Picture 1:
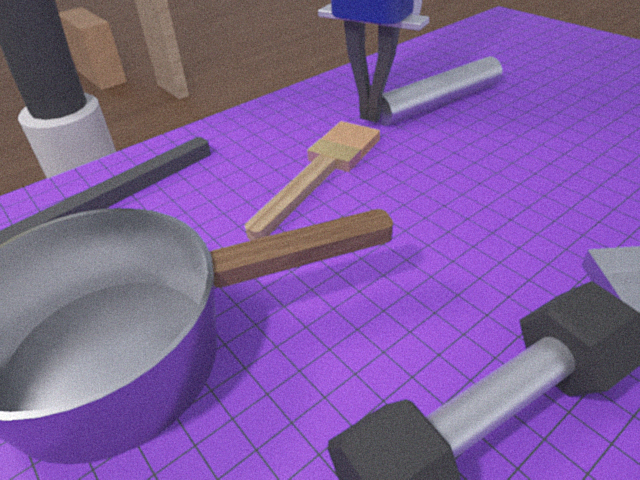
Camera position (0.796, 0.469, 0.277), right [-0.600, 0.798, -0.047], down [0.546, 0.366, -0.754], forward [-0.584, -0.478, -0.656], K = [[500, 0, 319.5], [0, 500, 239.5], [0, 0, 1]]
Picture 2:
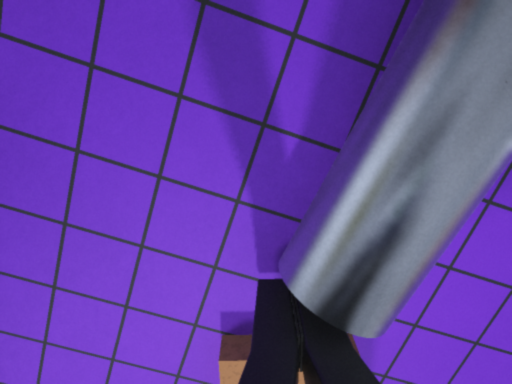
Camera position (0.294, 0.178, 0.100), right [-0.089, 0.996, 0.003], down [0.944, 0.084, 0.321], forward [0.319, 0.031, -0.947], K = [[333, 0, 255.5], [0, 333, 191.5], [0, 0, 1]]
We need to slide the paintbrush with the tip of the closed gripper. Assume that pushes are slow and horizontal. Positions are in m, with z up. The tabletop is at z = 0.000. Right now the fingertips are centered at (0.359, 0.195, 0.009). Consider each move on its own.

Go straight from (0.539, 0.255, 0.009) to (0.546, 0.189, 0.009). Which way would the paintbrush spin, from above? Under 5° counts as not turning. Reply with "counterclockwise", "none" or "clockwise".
clockwise

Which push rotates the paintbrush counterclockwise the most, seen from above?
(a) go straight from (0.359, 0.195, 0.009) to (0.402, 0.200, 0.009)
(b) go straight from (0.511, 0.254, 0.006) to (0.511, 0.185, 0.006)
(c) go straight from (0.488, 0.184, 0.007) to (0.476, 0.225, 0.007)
(c)

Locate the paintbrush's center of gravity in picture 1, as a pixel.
(324, 164)

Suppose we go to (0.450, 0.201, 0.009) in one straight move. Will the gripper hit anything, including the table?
Yes.

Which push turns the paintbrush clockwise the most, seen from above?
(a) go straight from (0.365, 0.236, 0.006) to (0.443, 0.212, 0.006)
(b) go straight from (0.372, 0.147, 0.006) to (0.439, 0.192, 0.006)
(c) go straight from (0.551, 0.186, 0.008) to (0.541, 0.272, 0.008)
(b)
